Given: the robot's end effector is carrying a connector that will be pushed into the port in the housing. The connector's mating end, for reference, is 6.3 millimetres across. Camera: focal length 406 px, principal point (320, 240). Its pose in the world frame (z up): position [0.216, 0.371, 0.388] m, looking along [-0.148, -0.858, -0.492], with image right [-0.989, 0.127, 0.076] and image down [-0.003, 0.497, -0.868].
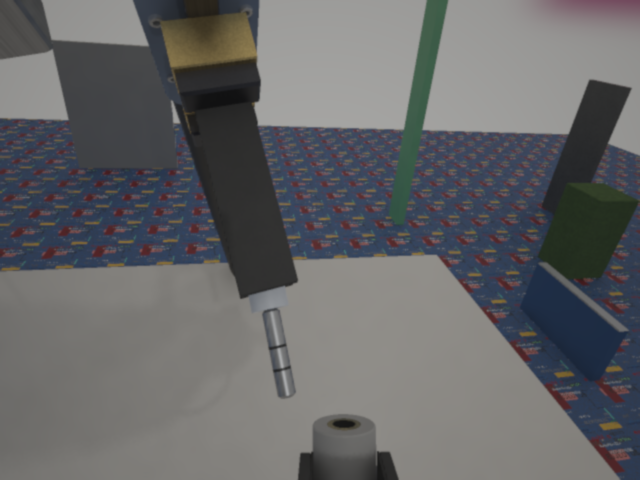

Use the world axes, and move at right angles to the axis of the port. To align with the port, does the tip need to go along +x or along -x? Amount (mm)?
15 mm -x
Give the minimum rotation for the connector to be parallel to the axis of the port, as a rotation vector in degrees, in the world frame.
[-6, -9, -6]
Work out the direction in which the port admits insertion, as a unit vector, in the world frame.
[0.00, 0.58, -0.82]
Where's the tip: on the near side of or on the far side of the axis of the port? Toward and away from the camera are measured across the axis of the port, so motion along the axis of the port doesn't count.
Far side
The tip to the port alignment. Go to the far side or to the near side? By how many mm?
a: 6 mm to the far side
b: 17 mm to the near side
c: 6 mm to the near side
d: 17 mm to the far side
b
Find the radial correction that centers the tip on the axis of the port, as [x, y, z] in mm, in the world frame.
[-15.4, 15.7, 11.2]
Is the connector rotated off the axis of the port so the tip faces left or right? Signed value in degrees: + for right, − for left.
12
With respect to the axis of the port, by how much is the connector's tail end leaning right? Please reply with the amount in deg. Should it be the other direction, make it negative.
-12
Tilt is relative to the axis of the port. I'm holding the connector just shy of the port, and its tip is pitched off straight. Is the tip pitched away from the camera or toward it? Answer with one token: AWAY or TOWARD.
TOWARD
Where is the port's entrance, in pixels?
(343, 424)
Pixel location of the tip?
(287, 397)
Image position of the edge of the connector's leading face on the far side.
(287, 395)
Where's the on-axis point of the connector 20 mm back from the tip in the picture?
(275, 337)
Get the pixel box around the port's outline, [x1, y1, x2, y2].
[332, 420, 355, 428]
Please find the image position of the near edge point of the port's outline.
(344, 428)
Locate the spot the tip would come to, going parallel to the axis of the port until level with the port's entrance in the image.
(287, 407)
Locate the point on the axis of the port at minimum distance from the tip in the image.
(343, 412)
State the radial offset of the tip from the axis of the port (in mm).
25
